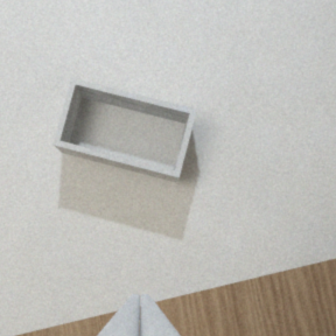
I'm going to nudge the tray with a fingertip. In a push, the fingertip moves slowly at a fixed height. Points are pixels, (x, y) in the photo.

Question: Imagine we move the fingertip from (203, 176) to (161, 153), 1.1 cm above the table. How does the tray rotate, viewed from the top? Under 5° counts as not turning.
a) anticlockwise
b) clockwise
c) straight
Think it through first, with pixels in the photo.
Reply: In the photo, it goes mostly left.
The center of mass is at (125, 133).
The push's line passes through the center of mass.
Pushing left, through the center of mass, slides it with almost no turn.
Answer: c
